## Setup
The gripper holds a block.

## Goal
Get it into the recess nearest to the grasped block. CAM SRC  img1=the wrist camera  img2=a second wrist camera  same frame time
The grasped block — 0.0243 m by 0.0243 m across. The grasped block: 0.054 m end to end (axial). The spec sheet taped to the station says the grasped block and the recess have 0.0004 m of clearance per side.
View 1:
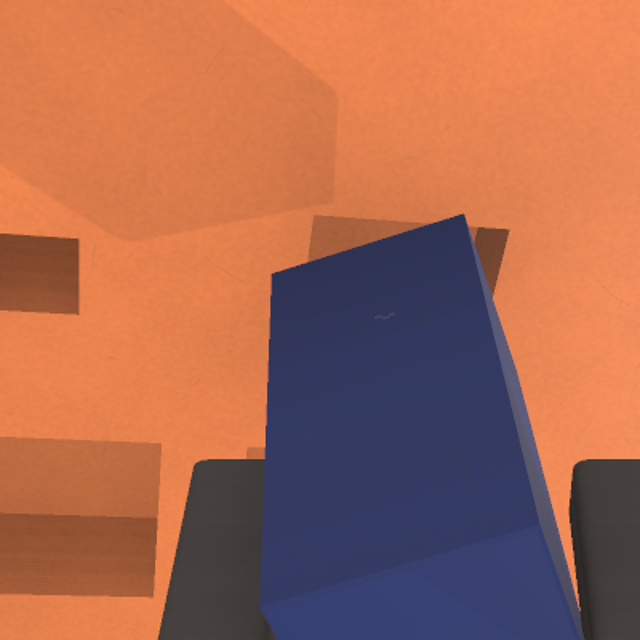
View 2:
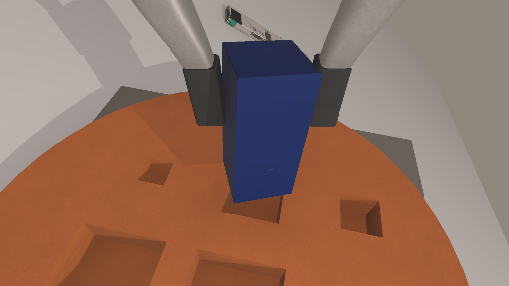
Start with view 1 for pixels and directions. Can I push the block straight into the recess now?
No. Tilt the block's rear end 8° away from the viewer, pivoting on its leading end. Turn it 25° clockwise, as seen from its rear end. Move the block 3.2 mm away from the viewer. Then guide it straight in.
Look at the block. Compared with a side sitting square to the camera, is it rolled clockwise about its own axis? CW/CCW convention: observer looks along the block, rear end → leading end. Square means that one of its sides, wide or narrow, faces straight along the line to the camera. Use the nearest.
No
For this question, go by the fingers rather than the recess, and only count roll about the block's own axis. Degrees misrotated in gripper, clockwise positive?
-17°
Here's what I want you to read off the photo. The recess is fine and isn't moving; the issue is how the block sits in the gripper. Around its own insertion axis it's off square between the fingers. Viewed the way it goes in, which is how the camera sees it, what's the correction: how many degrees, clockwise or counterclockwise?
17 degrees clockwise
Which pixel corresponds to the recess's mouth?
(398, 297)
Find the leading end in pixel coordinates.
(397, 321)
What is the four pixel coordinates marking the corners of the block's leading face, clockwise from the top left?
(271, 271), (463, 211), (516, 368), (337, 422)
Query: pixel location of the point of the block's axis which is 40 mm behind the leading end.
(426, 549)
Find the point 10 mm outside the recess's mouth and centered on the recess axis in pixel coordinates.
(404, 350)
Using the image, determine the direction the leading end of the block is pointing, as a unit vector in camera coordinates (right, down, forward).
[-0.09, -0.47, 0.88]
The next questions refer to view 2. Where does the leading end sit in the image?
(255, 176)
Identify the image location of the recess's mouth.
(255, 192)
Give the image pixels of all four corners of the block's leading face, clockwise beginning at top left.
(222, 160), (273, 153), (291, 193), (233, 204)
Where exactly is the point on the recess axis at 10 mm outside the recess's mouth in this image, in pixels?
(257, 180)
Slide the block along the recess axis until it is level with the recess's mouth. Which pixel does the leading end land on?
(254, 185)
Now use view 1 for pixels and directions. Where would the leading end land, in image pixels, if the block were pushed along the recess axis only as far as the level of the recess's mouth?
(393, 279)
